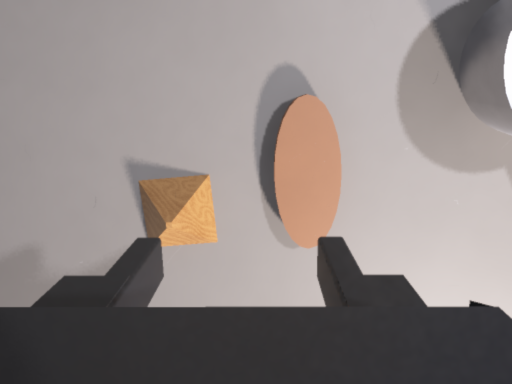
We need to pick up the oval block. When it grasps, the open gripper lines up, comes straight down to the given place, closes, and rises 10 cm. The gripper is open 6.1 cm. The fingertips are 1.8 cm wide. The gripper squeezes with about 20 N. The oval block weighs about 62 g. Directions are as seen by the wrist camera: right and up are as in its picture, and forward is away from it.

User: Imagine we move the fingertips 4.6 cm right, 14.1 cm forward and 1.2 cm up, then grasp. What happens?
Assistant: It's held firmly, and lifts cleanly.

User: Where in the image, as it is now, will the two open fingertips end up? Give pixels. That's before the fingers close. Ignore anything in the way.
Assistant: [267, 210] and [348, 209]
